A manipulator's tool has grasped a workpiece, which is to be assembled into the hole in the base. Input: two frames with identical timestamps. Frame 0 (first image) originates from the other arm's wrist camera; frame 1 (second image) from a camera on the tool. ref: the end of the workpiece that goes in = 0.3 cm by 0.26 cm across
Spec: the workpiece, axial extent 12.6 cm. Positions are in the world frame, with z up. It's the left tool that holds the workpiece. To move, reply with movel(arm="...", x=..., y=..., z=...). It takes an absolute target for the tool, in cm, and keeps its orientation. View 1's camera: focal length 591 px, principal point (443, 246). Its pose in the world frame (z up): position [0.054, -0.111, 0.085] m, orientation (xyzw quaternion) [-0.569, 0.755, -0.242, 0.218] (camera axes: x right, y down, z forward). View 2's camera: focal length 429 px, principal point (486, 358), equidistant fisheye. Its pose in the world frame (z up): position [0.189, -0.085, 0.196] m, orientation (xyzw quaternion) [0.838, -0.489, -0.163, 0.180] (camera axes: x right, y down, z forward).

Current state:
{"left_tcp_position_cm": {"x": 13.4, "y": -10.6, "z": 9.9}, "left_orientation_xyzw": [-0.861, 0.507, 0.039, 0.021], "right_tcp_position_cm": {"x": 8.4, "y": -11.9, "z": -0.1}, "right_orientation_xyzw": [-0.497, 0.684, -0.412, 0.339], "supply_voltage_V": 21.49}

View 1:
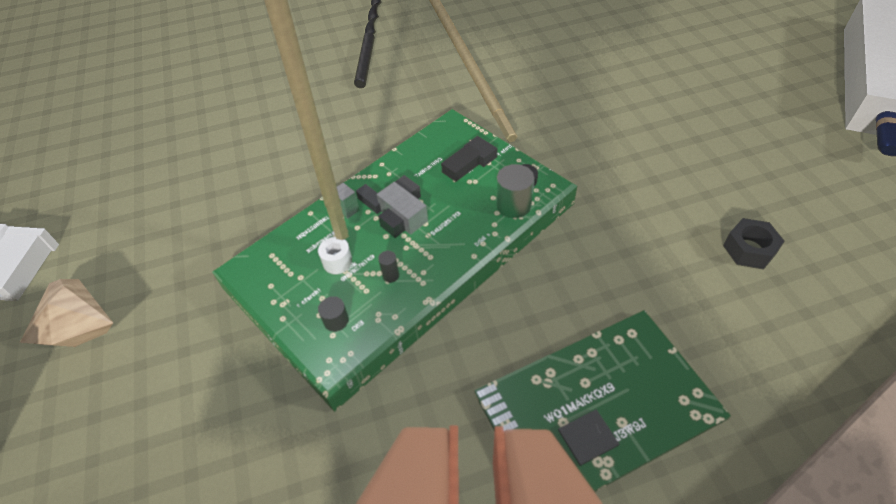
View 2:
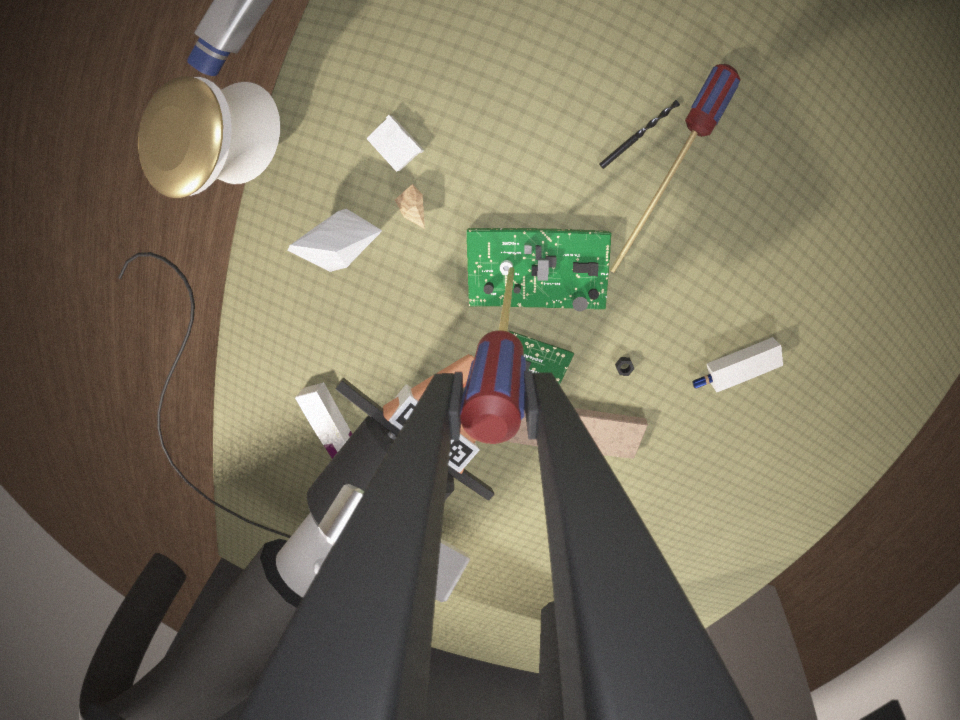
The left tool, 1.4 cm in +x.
movel(arm="left", x=14.8, y=-10.6, z=9.9)
